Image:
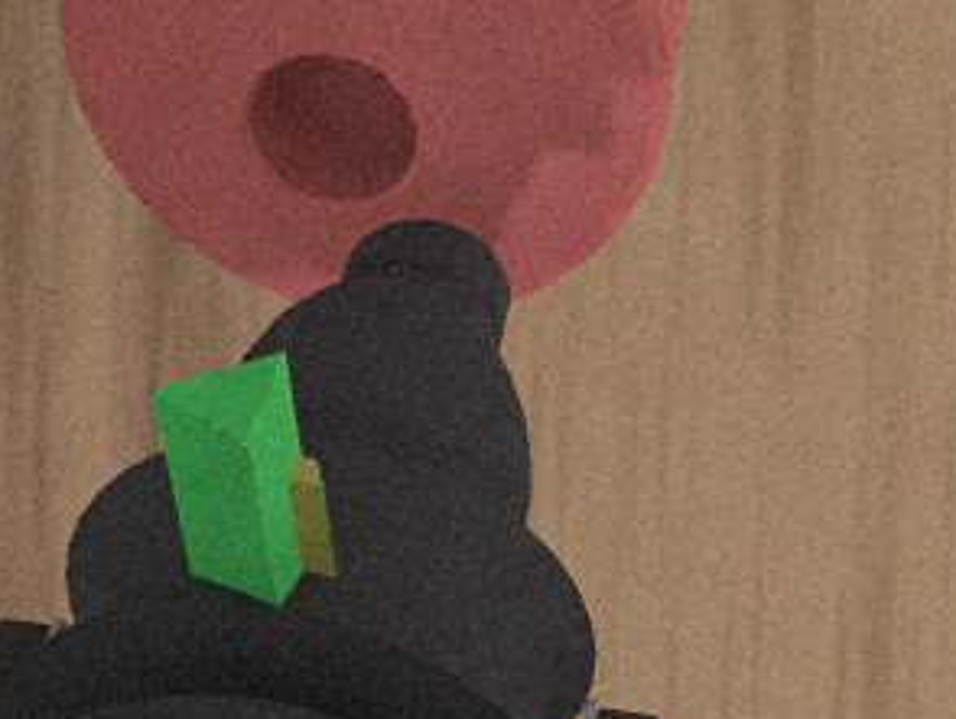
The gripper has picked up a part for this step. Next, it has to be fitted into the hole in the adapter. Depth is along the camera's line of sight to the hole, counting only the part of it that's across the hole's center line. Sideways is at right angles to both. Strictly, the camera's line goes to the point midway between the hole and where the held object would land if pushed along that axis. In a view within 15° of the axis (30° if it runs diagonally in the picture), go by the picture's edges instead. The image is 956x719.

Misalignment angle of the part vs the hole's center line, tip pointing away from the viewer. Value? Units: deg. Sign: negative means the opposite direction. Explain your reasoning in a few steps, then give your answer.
If it were straight, the part would be seen about 39° from end-on
It's seen about 41° from end-on
Its rear end leans 41 - 39 = 2° away from the viewer, so its tip points toward the viewer
So: -2
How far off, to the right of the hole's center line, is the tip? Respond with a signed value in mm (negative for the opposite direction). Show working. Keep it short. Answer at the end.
Tip at [429, 282], hole at [330, 134]
Gap along the axis ≈ 6.0 mm
Pushed straight in, it lands at [446, 231]
Its miss has a component of 143.6 px to the right
Scale that way ≈ 14.35 px/mm
Offset = 143.6 / 14.35 = 10.0 mm
So: +10.0
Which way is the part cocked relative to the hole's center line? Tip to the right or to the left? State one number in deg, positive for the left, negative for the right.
+2
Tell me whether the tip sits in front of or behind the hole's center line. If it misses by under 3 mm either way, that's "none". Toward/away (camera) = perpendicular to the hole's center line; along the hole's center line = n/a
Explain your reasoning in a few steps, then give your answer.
Tip at [429, 282], hole at [330, 134]
Gap along the axis ≈ 6.0 mm
Pushed straight in, it lands at [446, 231]
Its miss has a component of 47.5 px away from the viewer
Scale that way ≈ 11.59 px/mm
Offset = 47.5 / 11.59 = 4.1 mm
So: Behind
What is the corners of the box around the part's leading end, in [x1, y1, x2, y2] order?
[351, 218, 507, 342]
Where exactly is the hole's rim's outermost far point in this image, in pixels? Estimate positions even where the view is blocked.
[307, 198]
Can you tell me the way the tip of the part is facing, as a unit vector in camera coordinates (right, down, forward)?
[0.14, -0.58, 0.81]
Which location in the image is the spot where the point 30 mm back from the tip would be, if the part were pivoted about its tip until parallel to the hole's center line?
[316, 615]
